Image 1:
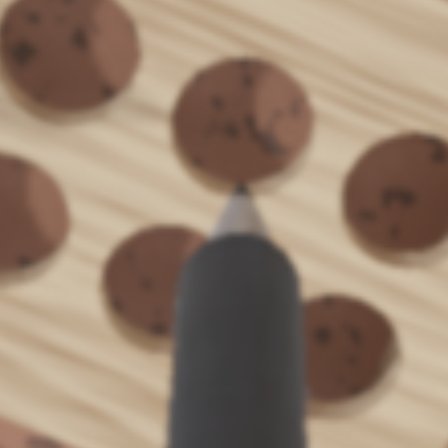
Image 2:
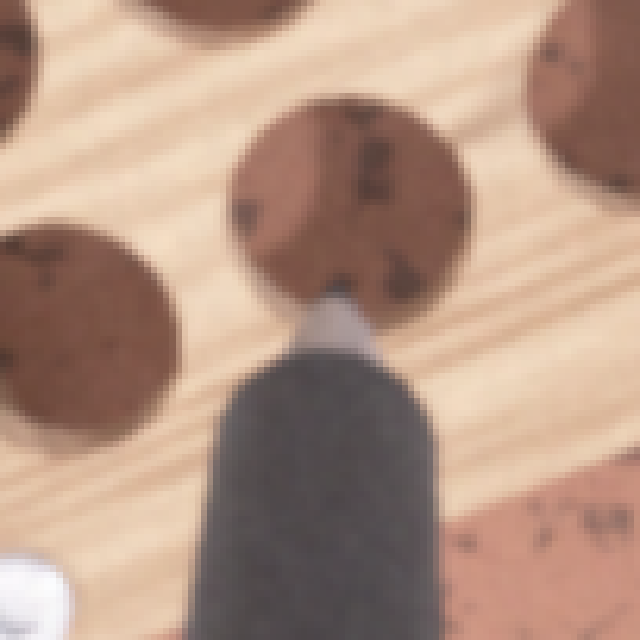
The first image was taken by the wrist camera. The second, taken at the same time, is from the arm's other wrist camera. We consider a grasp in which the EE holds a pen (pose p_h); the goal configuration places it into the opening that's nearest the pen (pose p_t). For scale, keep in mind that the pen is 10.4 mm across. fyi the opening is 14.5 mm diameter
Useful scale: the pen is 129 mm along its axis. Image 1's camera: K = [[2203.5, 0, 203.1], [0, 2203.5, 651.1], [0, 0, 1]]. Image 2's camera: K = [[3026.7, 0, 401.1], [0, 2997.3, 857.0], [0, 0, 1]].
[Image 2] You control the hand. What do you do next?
It's lined up and straight, so guide it straight in.
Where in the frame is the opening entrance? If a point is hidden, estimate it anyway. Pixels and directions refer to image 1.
(242,128)
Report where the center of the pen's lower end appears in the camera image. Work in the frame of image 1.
(241,188)
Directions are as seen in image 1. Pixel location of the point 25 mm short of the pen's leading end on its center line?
(239,292)
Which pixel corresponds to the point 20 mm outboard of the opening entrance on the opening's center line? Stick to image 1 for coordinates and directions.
(241,199)
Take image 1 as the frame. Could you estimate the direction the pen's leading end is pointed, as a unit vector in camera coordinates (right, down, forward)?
[0.02, -0.52, 0.85]
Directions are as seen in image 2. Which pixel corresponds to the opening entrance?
(350,219)
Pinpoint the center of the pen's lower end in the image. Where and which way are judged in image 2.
(335,291)
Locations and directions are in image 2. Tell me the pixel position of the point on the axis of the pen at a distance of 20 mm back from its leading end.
(327,420)
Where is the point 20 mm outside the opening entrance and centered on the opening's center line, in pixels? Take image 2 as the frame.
(344,330)
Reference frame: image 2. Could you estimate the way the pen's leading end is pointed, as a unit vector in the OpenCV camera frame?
[0.00, -0.47, 0.88]
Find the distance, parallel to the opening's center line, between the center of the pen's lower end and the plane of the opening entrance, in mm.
15.0 mm
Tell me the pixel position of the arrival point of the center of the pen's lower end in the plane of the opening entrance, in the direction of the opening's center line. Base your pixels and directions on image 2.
(340,211)
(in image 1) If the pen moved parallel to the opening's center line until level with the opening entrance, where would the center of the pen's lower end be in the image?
(242,136)
